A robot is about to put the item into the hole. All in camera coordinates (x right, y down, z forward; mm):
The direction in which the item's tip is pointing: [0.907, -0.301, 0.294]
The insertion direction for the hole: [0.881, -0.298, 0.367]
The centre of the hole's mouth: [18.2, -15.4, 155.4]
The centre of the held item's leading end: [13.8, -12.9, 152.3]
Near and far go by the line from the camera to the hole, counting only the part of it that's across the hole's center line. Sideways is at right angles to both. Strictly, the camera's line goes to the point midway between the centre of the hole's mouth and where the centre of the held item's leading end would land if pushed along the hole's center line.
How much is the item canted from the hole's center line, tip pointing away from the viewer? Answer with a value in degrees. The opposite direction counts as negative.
-4
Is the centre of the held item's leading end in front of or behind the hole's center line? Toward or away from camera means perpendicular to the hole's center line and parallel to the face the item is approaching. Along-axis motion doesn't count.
In front
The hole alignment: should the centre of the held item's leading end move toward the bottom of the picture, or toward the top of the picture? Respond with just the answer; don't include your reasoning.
Up
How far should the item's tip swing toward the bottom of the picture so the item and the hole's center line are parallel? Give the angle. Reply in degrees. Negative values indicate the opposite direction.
0
